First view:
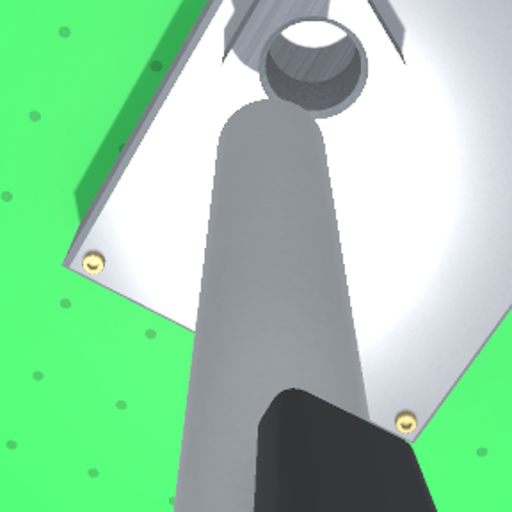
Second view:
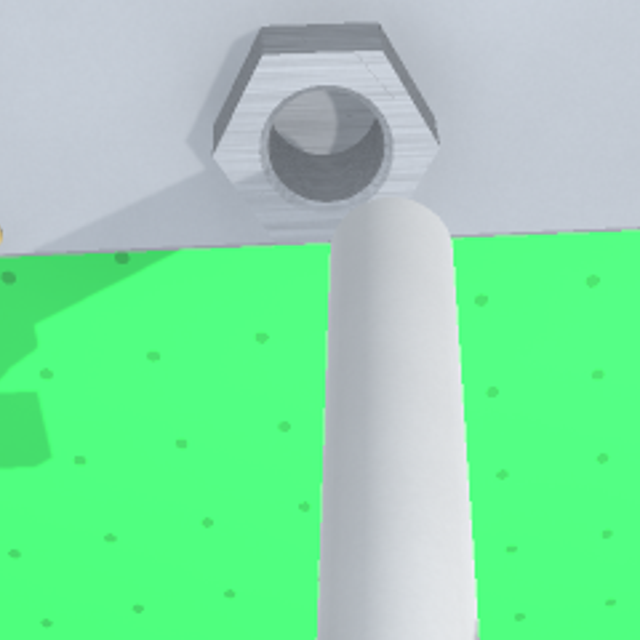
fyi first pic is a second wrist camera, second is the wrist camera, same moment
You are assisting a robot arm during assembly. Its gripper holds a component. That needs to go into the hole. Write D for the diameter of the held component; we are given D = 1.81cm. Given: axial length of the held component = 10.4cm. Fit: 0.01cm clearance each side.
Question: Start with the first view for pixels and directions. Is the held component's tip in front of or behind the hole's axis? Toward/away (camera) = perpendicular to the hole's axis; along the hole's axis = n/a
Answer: Behind
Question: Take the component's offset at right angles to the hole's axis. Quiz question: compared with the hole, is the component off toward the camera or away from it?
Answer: Away from it
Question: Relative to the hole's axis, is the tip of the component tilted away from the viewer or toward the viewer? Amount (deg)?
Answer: Away, 3°
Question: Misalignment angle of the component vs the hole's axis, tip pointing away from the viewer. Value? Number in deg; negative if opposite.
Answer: 3
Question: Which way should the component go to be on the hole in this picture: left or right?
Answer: right
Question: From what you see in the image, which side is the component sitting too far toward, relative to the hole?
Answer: The left
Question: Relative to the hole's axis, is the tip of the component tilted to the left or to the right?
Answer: Left
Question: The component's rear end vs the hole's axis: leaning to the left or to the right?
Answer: Right
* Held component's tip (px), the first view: (271, 149)
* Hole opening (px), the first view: (313, 68)
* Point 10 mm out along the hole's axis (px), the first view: (314, 88)
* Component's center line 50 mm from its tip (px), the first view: (274, 310)
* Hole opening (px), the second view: (326, 151)
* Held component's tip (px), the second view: (391, 254)
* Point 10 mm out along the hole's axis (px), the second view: (329, 184)
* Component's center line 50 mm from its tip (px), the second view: (395, 467)
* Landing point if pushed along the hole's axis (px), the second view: (381, 172)
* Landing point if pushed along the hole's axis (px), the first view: (274, 95)
